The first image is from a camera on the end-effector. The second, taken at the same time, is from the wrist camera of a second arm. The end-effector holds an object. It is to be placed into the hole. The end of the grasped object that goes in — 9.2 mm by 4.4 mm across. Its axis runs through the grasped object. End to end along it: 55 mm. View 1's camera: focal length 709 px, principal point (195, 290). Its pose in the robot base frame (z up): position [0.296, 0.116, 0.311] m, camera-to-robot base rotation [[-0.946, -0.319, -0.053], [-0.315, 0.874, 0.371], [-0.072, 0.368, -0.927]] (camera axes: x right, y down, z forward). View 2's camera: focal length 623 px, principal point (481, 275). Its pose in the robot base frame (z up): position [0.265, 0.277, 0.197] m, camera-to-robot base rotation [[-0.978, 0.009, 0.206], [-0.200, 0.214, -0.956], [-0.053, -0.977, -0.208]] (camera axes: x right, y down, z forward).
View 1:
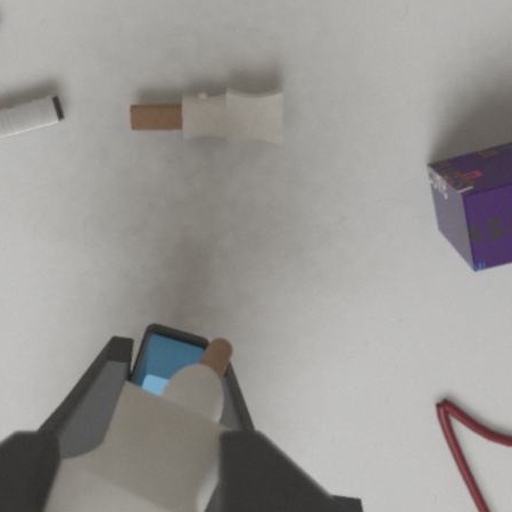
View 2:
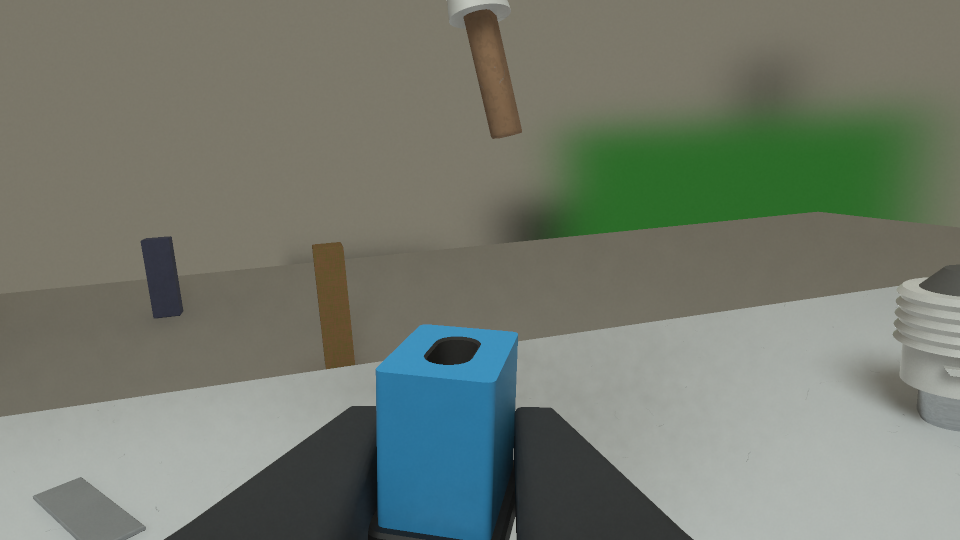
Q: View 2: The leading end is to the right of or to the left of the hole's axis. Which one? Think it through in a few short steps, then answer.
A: Leading end at (507, 135), hole at (453, 349)
Gap along the axis ≈ 26.8 mm
Pushed straight in, it lands at (502, 292)
Its miss has a component of 46.4 px to the right
Scale that way ≈ 6.61 px/mm
Offset = 46.4 / 6.61 = 7.0 mm
=> Right
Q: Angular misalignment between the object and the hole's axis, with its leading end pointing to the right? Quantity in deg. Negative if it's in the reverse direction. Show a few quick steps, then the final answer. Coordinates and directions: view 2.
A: Leading end at (507, 135)
20 mm back along its center line: (479, 11)
If it were straight, that would be at (511, 6)
The difference has a component of 32.2 px to the left
At about 6.27 px/mm, that's 32.2 / 6.27 = 5.1 mm
Its rear end leans asin(5.1 / 20) = 15° that way, so its leading end points to the right
=> 15
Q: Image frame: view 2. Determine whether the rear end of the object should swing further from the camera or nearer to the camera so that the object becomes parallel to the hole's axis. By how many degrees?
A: 3° nearer
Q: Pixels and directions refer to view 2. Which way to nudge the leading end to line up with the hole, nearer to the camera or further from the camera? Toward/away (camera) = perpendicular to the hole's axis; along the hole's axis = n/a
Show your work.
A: View 2: leading end at (507, 135), hole at (453, 349)
View 1: leading end at (216, 359), hole at (164, 416)
Let g be the gap along the axis, d the offset away from view 2's camera, and s the offset to the right in view 2
s ≈ 7.0 mm
In view 2 it looks 35.3 mm out along the axis: 0.94 g + 0.33 d - 0.02 s = 35.3
In view 1 it looks -10.6 mm out along the axis: 0.55 g - 0.84 d + 0.04 s = -10.6
Solving: g = 27.0 mm, d = 30.6 mm
=> Nearer
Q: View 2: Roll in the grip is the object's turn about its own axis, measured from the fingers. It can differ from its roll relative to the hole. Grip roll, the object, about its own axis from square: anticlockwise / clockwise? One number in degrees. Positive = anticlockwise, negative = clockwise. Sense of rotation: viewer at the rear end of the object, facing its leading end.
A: -20
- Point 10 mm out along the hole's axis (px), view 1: (162, 442)
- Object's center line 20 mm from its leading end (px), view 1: (187, 411)
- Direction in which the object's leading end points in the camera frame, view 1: [0.25, -0.30, 0.92]
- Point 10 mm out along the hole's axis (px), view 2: (454, 273)
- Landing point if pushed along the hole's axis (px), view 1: (212, 299)
